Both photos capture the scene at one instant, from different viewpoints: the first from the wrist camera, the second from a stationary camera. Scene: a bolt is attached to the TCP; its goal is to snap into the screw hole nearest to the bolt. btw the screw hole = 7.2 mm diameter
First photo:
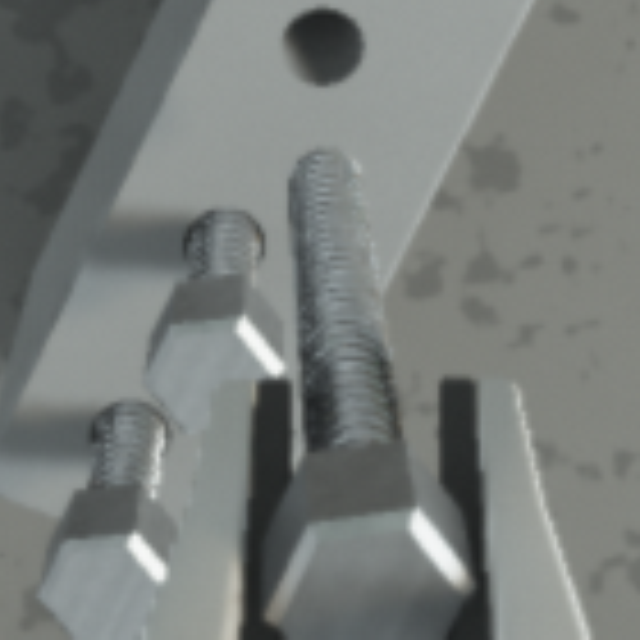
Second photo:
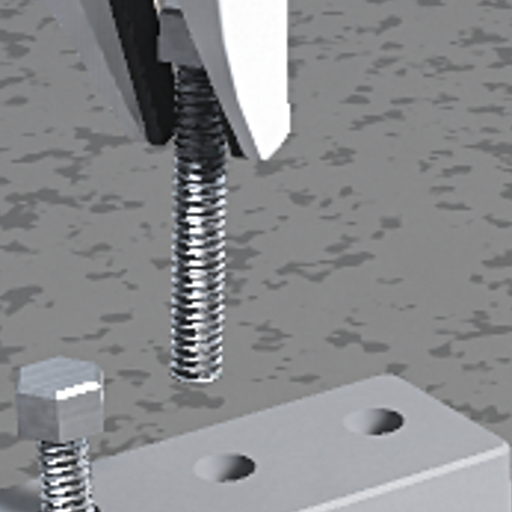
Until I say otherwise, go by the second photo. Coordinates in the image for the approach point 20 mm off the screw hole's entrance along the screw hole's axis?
(214, 305)
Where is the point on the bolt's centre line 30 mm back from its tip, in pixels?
(200, 119)
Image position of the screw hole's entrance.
(224, 467)
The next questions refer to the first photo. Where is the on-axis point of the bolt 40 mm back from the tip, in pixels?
(366, 561)
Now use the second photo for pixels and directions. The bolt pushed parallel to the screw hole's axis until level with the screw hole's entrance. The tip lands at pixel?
(202, 483)
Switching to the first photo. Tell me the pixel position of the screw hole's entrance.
(322, 47)
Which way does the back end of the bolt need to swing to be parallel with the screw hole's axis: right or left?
Left
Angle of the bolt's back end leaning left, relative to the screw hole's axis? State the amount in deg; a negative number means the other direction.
-3
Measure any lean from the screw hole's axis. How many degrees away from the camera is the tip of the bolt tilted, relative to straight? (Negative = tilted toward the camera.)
4°
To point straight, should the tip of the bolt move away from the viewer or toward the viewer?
toward
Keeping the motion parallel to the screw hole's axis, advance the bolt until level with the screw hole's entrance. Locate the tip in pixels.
(323, 95)
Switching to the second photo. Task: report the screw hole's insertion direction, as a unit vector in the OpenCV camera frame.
[0.08, 0.94, 0.33]
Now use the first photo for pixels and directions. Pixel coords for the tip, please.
(325, 182)
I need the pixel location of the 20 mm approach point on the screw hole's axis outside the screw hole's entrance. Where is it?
(325, 178)
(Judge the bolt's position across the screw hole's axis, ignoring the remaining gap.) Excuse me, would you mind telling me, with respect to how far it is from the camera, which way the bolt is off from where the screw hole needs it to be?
Too far from the camera
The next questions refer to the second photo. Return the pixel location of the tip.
(196, 375)
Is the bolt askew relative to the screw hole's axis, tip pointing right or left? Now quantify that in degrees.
Left, 4 deg
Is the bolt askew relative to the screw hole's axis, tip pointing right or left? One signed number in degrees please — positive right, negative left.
-4
